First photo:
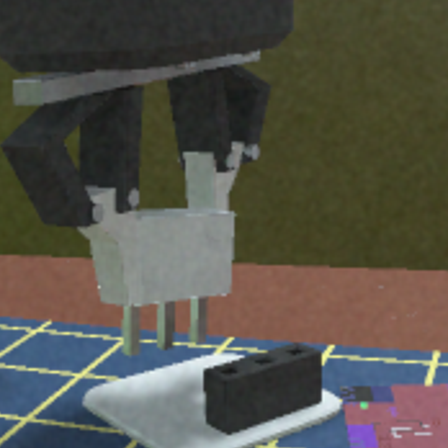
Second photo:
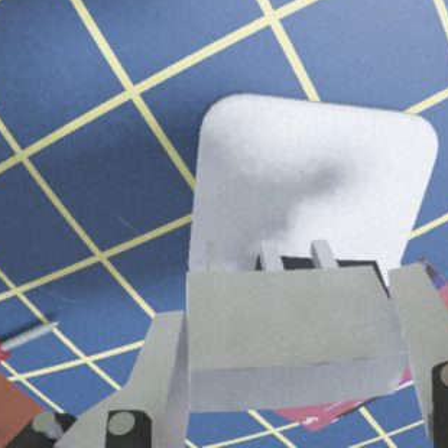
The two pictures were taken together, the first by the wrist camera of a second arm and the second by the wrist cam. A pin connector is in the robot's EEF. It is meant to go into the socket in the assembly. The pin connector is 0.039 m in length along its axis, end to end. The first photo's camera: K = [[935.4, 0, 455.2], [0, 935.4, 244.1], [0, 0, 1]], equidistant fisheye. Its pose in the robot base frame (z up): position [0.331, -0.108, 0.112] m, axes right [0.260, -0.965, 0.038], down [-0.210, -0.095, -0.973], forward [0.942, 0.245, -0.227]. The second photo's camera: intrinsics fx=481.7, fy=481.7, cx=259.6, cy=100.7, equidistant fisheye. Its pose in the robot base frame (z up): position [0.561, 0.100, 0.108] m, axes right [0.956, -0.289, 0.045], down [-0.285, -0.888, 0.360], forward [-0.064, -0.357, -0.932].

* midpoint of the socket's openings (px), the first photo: [263, 359]
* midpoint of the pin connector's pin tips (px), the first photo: [165, 347]
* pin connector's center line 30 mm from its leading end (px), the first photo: [168, 244]
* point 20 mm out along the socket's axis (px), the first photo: [262, 291]
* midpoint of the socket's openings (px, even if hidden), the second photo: [324, 312]
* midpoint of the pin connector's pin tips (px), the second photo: [267, 247]
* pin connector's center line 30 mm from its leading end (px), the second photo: [292, 347]
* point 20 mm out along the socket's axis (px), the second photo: [336, 371]
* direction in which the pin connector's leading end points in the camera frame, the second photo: [-0.14, -0.36, 0.92]
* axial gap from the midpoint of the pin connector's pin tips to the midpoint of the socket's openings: 1.8 mm
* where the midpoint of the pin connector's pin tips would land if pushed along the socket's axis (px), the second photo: [266, 242]
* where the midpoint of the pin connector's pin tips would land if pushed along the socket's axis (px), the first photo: [165, 353]
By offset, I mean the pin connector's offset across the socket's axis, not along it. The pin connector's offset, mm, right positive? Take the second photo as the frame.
-11.0 mm
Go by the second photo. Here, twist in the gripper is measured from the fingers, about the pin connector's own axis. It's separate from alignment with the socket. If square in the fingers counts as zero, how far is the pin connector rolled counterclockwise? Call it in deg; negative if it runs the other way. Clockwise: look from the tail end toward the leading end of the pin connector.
-21
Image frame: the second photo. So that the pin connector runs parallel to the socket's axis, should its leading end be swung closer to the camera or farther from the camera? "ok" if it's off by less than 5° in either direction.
ok
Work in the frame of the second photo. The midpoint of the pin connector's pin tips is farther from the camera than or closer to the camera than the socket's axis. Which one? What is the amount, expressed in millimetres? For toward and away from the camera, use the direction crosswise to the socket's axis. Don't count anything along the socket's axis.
closer, 27.0 mm
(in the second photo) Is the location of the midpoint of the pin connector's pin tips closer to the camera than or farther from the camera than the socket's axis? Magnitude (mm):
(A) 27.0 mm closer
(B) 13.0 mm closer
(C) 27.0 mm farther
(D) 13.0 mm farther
A
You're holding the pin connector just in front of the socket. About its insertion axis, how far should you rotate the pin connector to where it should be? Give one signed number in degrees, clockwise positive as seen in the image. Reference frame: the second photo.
+3°
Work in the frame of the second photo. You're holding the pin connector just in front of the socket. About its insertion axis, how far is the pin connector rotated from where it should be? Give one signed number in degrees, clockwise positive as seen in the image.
-3°
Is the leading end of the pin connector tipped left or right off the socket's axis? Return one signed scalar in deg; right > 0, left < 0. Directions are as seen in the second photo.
-5
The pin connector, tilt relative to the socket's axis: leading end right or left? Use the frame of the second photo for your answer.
left
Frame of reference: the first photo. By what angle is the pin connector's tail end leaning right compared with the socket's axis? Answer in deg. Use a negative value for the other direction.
4
